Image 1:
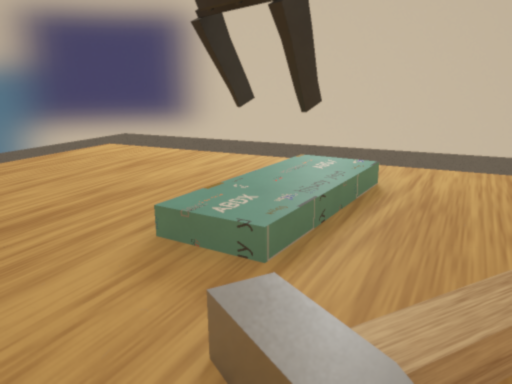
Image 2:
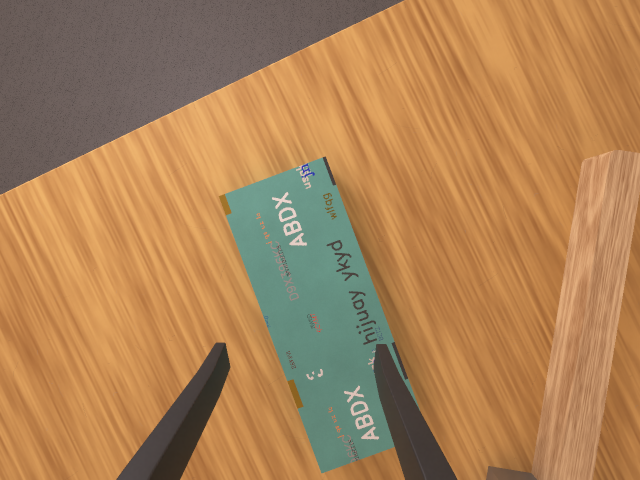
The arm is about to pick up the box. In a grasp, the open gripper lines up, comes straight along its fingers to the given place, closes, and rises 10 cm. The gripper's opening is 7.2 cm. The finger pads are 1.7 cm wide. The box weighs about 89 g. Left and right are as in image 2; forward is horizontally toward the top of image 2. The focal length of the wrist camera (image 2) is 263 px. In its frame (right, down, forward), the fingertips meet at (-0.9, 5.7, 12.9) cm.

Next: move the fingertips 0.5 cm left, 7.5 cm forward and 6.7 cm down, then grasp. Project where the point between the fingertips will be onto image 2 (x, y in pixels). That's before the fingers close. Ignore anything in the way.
(301, 216)

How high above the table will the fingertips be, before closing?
1.0 cm

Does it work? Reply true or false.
false

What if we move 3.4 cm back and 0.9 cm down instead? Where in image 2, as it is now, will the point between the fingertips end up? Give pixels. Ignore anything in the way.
(302, 414)

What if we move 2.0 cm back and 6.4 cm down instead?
(308, 344)
